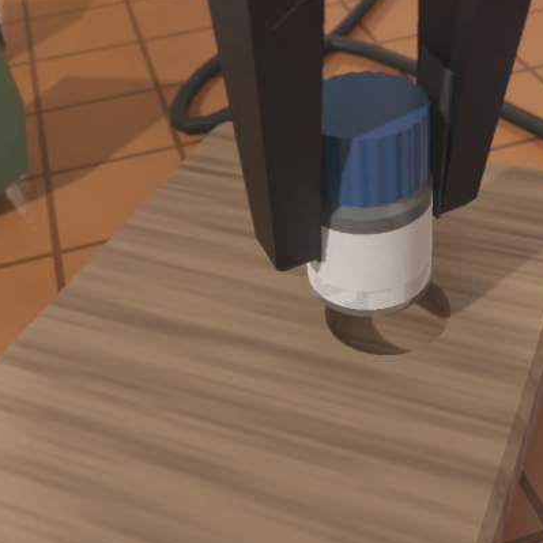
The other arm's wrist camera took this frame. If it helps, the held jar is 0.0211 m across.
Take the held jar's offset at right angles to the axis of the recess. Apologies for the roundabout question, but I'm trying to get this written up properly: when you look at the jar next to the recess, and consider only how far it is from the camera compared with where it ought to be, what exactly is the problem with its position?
It's too close to the camera
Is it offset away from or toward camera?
Toward
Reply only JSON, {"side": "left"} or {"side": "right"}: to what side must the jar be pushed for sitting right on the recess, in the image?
{"side": "right"}
